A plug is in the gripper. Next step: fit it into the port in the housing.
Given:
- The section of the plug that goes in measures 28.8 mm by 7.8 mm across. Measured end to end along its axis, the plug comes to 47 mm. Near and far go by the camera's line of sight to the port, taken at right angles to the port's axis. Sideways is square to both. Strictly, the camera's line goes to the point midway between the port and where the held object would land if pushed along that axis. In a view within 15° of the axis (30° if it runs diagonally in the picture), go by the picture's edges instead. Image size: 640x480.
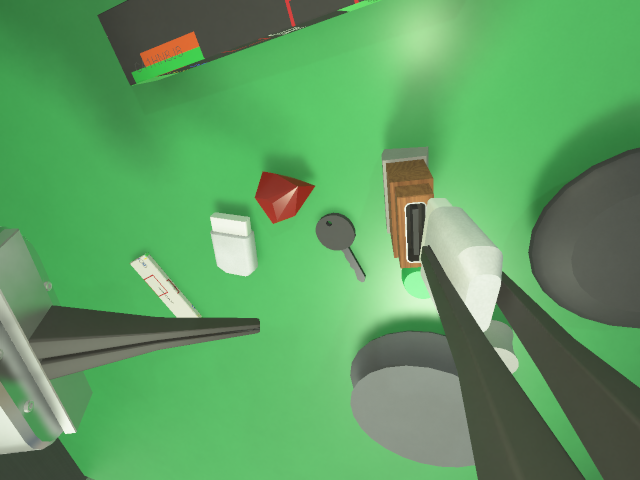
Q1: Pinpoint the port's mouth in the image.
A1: (416, 233)
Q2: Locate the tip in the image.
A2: (432, 231)
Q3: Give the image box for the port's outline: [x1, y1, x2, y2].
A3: [406, 203, 425, 261]
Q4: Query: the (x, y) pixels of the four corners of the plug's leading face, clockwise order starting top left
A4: (428, 197), (448, 197), (437, 261), (418, 261)
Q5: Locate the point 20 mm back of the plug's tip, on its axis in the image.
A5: (448, 256)
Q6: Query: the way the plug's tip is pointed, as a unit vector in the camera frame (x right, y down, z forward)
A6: [0.00, -0.45, 0.89]
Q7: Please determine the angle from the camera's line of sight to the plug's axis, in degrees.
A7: 31 degrees
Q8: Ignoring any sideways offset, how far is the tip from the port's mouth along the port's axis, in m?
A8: 0.0108 m
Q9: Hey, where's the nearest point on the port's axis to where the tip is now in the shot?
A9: (419, 246)
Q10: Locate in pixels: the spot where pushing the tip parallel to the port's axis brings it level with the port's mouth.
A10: (428, 219)
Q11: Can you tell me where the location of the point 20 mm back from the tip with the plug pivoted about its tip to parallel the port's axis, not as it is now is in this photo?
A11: (442, 257)
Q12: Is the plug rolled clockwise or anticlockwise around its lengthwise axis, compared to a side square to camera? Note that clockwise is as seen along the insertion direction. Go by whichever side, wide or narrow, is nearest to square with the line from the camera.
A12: Clockwise
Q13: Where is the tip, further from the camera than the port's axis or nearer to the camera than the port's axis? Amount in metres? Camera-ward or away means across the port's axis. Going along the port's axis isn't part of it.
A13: Nearer, 0.0050 m
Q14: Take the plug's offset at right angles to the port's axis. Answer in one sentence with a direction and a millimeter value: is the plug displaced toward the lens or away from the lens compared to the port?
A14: It is displaced 5.0 mm toward the lens.
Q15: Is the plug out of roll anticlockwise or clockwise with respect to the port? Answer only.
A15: Clockwise
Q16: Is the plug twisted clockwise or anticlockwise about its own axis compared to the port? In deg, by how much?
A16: Clockwise, 8 degrees
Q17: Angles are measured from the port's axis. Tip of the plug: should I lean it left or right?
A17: Right.
